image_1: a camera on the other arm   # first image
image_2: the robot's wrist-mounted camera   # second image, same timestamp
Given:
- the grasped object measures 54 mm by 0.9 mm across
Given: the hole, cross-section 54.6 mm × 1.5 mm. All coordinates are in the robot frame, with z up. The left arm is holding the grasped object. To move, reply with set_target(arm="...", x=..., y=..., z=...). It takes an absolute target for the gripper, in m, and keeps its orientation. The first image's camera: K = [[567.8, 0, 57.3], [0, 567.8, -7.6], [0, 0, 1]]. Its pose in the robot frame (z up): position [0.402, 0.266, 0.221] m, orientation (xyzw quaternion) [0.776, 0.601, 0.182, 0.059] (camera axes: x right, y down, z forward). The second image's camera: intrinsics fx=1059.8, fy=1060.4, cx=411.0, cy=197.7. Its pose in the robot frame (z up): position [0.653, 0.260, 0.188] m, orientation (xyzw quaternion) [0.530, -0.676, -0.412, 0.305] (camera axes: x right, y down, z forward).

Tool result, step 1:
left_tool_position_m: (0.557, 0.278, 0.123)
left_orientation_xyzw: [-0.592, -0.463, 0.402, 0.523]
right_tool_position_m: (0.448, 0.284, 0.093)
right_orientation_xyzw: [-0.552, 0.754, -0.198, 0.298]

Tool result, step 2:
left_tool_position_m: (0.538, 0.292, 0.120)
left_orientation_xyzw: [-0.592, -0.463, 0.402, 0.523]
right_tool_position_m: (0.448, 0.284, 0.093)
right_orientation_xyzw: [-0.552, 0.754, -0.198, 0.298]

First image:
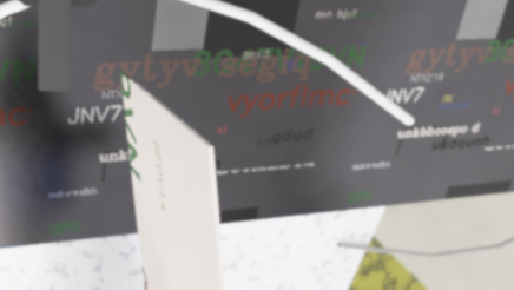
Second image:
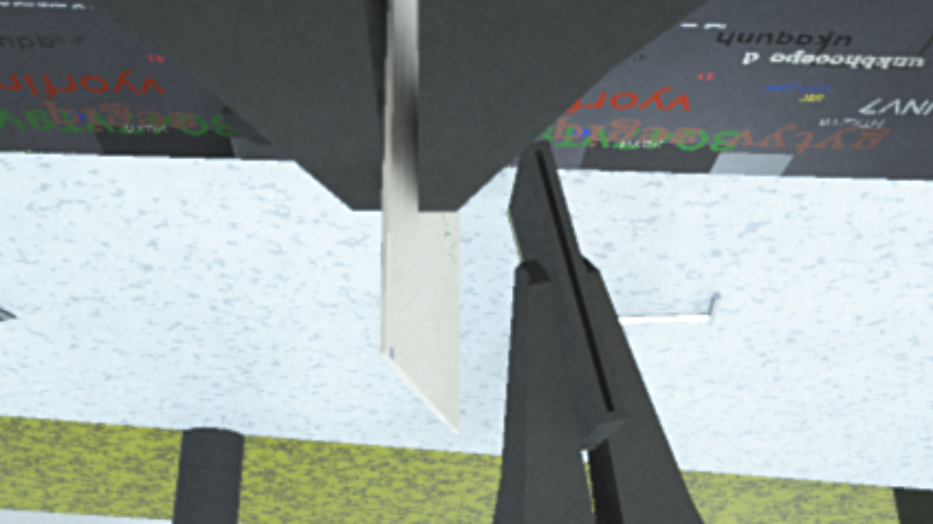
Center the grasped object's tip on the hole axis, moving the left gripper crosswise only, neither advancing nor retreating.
set_target(arm="left", x=0.533, y=0.269, z=0.114)
